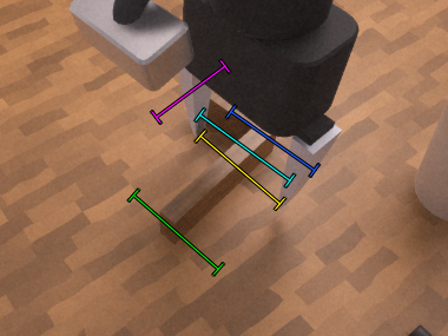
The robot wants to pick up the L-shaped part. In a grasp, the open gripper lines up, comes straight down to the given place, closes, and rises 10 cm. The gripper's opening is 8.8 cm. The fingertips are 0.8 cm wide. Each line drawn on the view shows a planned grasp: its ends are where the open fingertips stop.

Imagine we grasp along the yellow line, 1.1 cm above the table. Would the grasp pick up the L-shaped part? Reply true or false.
true
